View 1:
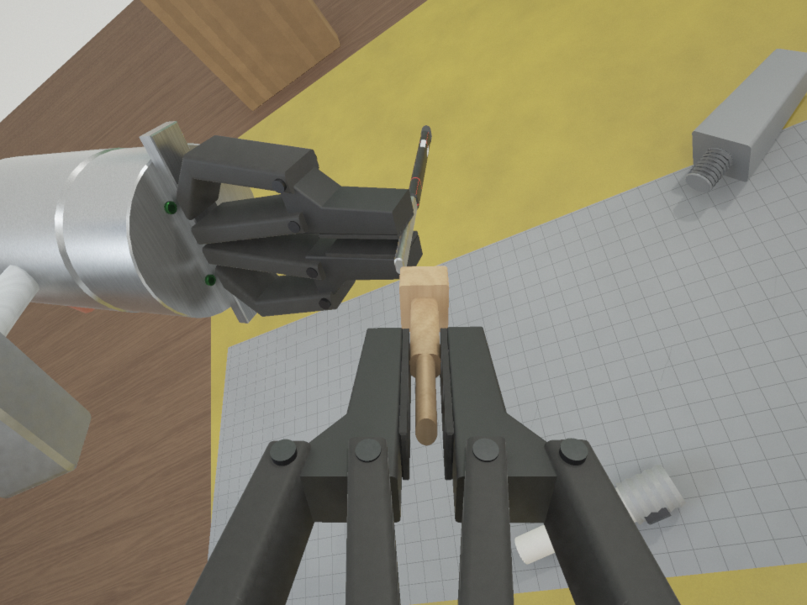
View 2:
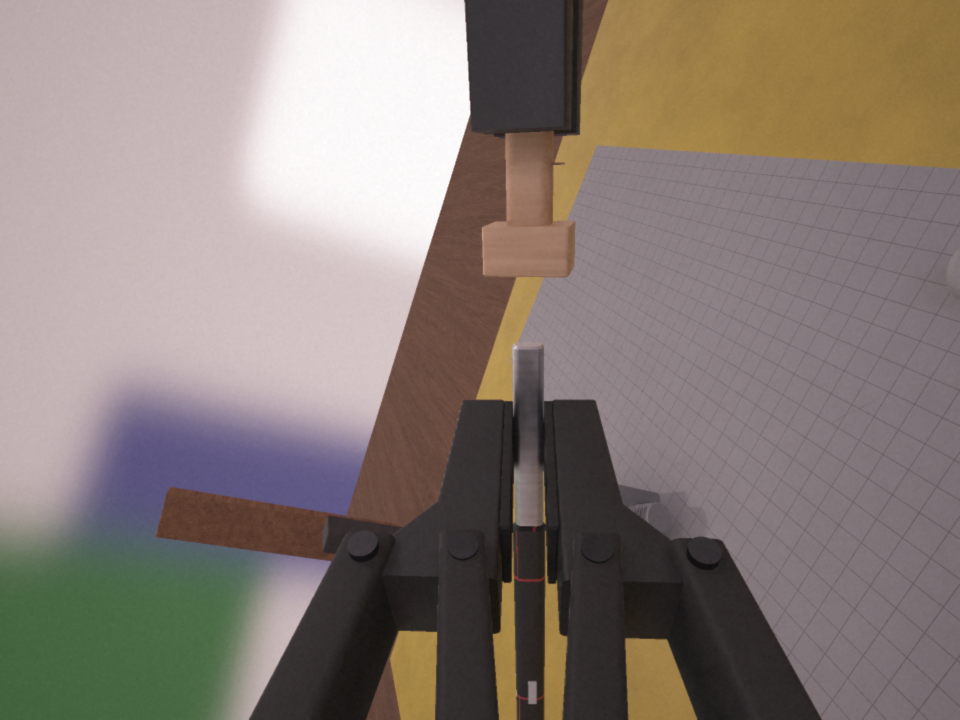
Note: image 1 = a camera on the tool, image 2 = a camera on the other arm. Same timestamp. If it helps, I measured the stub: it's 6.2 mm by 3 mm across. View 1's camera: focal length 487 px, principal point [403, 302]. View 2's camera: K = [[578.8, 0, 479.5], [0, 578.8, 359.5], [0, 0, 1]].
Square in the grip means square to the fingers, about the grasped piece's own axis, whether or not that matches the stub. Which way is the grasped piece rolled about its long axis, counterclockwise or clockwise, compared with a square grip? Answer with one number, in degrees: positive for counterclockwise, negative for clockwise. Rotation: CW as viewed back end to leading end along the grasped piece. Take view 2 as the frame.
0

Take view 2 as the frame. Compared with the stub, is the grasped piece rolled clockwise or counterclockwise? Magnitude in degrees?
Clockwise, 9 deg

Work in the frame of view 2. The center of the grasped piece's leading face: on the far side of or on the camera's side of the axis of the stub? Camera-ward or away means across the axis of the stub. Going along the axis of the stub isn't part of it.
Far side

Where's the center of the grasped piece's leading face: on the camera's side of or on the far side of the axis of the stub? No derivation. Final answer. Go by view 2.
Far side

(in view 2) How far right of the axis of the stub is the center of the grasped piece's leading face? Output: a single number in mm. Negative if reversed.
+0.5

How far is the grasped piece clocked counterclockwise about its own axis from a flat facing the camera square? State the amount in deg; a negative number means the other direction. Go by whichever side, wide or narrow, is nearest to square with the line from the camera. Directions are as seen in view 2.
-9

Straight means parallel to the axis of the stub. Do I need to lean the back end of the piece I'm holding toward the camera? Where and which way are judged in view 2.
Yes.
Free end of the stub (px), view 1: [399, 267]
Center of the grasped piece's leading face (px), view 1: [424, 289]
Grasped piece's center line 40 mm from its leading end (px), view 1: [425, 396]
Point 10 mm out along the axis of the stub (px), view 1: [395, 286]
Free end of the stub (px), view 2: [528, 344]
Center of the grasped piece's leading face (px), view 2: [530, 271]
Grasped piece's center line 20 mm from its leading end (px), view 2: [529, 164]
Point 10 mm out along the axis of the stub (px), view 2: [527, 294]
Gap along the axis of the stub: 12.1 mm
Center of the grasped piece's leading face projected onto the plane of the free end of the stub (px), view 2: [530, 329]
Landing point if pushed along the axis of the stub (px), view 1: [427, 265]

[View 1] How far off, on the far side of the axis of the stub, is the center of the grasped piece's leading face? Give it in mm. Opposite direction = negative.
-2.2

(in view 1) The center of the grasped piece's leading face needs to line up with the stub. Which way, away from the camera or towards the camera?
Away
